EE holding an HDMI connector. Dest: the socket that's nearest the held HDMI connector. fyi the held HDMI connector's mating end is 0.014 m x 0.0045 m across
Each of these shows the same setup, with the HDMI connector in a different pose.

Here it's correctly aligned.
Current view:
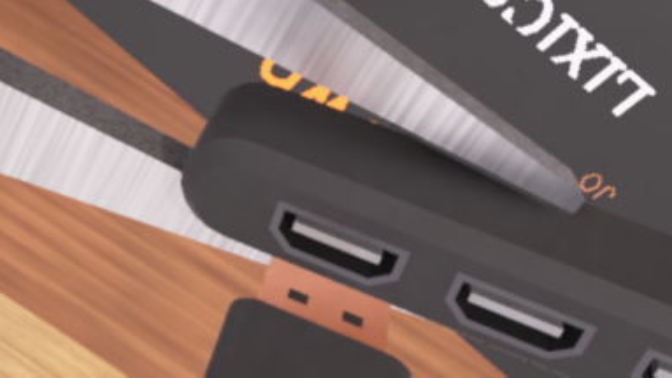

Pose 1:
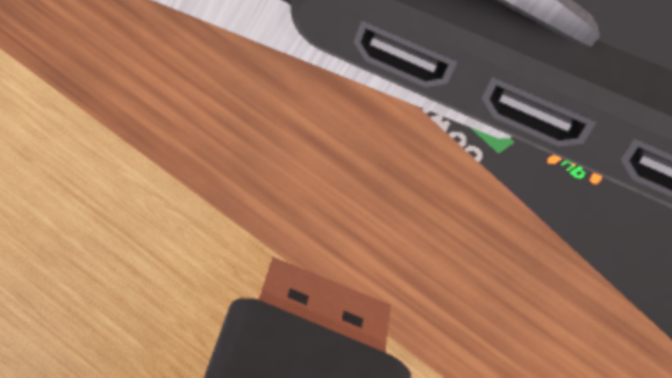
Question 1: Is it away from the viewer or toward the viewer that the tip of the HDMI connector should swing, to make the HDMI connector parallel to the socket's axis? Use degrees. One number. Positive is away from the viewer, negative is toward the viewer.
-7

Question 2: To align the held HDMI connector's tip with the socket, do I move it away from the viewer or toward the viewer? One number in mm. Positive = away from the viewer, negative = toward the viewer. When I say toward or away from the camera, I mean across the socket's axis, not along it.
-0.3
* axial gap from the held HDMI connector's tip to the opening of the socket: 48.4 mm

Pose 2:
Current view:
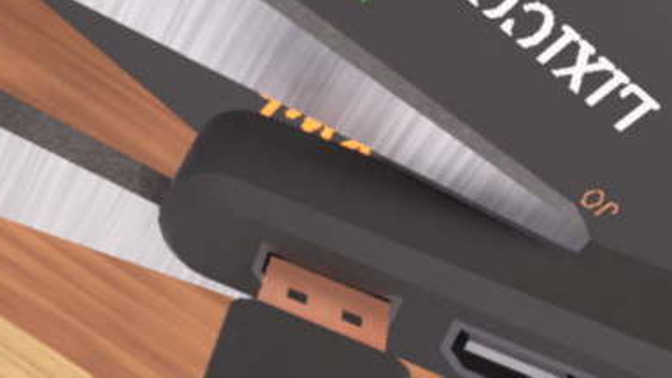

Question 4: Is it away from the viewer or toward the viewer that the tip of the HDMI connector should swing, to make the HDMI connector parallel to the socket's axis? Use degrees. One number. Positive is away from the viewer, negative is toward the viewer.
0

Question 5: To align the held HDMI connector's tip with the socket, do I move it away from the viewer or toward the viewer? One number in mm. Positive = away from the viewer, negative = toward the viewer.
+0.1
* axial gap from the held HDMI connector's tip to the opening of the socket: 0.2 mm
